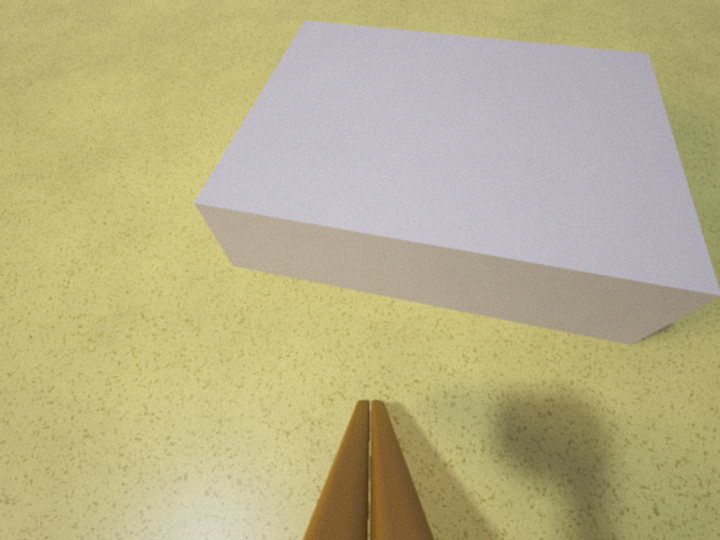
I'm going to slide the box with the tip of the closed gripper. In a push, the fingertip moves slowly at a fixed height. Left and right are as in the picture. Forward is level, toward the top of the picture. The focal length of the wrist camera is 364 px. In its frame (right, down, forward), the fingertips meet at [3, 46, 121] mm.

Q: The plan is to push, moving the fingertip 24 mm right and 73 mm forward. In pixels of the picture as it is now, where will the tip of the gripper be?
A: [424, 229]

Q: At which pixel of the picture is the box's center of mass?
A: [443, 158]

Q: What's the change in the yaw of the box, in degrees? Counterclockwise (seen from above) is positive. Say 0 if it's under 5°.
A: 0

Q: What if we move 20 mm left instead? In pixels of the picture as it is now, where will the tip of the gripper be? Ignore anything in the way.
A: [309, 407]

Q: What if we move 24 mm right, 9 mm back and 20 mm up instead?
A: [461, 428]
